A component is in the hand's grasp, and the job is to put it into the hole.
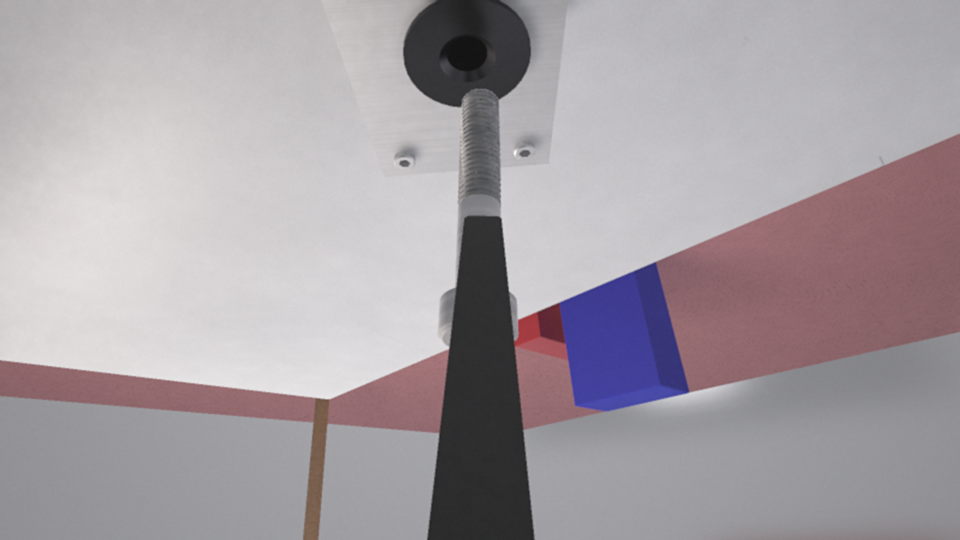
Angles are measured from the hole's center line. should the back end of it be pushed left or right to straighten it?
right
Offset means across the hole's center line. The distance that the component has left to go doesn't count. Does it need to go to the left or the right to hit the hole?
left
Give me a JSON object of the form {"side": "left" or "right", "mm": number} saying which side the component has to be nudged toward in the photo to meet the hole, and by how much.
{"side": "left", "mm": 1.5}
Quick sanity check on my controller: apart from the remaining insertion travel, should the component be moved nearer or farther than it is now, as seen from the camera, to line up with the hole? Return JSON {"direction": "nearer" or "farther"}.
{"direction": "nearer"}
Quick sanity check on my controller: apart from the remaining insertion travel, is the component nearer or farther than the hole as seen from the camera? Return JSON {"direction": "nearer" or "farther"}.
{"direction": "farther"}
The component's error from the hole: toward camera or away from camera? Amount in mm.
Away from camera, 1.2 mm.
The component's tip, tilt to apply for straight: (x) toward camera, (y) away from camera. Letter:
x
